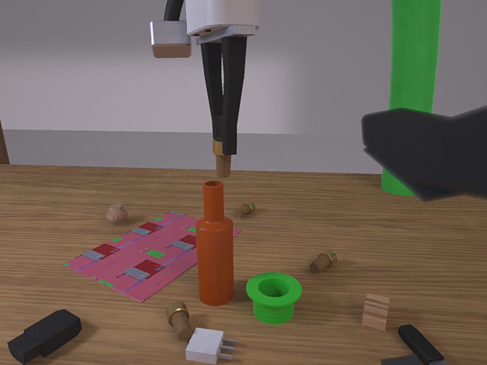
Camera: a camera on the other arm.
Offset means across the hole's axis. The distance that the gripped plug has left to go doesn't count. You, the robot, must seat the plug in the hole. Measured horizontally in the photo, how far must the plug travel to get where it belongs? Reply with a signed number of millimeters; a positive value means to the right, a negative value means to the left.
-9 mm

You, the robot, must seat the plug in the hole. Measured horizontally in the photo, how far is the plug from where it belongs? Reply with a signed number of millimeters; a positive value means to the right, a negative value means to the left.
+9 mm

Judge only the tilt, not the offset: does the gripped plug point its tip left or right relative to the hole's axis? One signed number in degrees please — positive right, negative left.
-1

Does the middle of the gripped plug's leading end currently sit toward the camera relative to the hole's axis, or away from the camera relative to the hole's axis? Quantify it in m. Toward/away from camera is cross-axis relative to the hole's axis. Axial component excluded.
Can't tell exactly from this view: probably between 0.001 m away and 0.013 m away. I'd look again from closer, or from another side.

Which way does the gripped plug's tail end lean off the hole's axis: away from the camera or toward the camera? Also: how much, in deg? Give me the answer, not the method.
Toward, 5 deg

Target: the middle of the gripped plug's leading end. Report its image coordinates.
(223, 175)

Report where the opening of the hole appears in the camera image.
(213, 183)

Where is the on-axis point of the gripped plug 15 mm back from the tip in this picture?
(223, 159)

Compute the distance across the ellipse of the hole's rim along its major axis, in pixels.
16 px

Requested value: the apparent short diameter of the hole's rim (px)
5 px

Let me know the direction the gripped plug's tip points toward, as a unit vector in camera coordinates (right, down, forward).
[-0.03, 0.92, 0.40]

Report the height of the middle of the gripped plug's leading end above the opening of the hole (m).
0.006 m

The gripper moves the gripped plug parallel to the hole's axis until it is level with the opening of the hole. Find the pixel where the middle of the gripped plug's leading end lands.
(223, 182)
